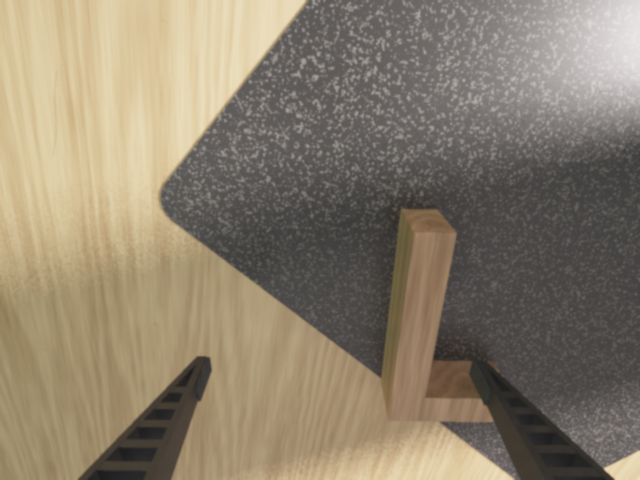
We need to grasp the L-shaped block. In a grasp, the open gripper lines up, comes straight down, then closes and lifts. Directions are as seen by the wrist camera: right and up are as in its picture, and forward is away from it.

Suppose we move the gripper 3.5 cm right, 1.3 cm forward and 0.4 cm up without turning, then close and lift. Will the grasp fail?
No.

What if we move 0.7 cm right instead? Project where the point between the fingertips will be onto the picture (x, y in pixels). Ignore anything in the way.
(357, 366)

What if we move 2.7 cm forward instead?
(337, 345)

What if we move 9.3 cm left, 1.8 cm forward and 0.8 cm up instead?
(130, 334)
